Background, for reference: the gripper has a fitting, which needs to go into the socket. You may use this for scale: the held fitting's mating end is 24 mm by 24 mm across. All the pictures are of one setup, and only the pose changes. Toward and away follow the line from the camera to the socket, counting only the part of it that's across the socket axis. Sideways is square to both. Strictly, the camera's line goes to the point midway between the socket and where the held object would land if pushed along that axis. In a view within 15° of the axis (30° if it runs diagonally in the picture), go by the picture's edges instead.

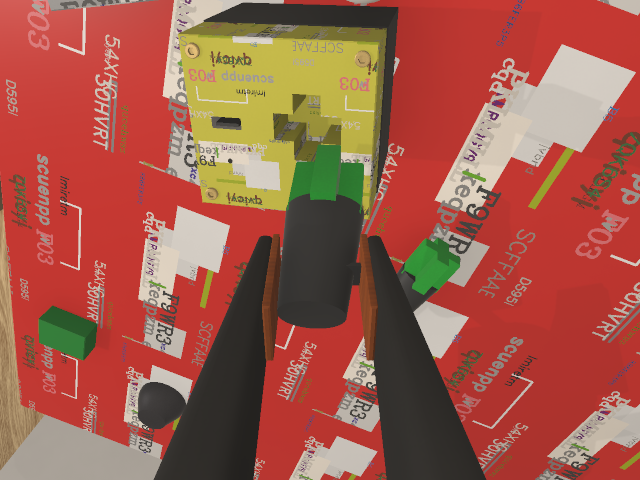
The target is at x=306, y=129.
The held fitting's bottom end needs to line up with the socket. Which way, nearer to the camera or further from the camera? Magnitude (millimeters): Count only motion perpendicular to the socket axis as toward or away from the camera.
0 mm
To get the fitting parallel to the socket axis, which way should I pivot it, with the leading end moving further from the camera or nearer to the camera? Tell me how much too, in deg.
11.2° further
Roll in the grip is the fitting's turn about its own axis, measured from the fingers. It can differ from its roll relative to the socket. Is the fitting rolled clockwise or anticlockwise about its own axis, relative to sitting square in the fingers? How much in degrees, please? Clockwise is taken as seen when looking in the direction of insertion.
2.6° anticlockwise
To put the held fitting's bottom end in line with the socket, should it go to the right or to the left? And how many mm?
15 mm left
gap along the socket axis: 19 mm

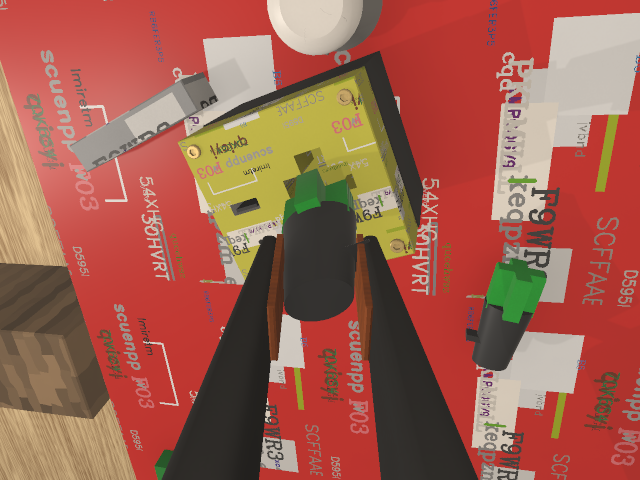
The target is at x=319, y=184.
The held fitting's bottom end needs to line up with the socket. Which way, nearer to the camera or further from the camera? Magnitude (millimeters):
2 mm nearer
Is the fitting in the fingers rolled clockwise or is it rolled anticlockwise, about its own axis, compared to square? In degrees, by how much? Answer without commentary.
21.9° anticlockwise
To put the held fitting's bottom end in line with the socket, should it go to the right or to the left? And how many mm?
3 mm left
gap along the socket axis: 6 mm
